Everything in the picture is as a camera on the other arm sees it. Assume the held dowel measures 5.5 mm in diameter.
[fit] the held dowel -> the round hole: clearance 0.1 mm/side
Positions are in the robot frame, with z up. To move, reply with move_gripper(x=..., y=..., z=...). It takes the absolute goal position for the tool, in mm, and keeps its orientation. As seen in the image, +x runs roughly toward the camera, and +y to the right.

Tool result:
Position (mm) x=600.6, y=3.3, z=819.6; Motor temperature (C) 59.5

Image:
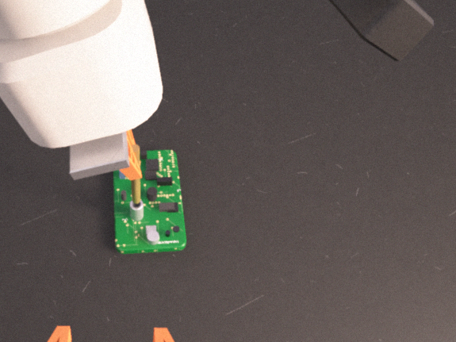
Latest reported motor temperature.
59.5 C
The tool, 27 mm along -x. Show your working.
Now at x=600.6, y=3.3, z=819.6
Move by x=-27.0, y=0.0, z=0.0
x: 600.6 - 27.0 = 573.6
y: 3.3 + 0.0 = 3.3
z: 819.6 + 0.0 = 819.6
So: move_gripper(x=573.6, y=3.3, z=819.6)
